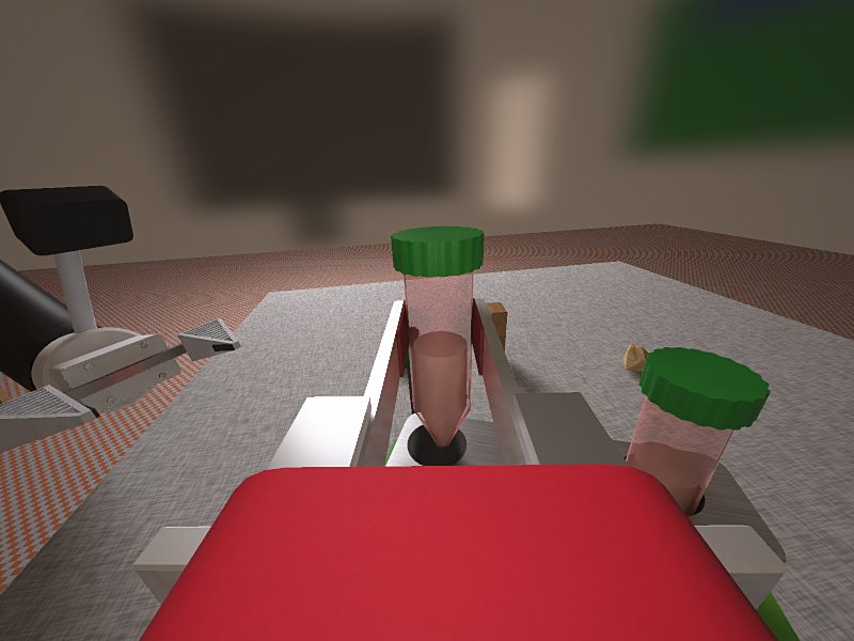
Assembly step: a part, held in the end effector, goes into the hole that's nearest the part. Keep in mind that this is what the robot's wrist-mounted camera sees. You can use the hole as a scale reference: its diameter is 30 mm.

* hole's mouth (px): (436, 443)
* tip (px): (442, 442)
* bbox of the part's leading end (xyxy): [436, 437, 449, 447]
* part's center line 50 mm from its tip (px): (440, 355)
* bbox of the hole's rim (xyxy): [407, 421, 466, 468]
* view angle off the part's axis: 44°
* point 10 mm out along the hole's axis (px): (436, 427)
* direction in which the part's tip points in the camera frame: [0.04, 0.91, 0.42]
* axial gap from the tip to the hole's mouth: 2 mm
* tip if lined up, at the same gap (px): (436, 440)
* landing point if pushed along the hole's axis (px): (442, 445)
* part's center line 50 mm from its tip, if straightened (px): (440, 355)
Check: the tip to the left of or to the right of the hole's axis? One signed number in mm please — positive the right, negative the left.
3
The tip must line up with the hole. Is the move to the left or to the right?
left
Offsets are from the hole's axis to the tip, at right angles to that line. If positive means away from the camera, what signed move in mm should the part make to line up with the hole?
+1 mm
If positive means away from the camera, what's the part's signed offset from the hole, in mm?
-1 mm
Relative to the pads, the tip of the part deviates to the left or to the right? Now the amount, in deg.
0°
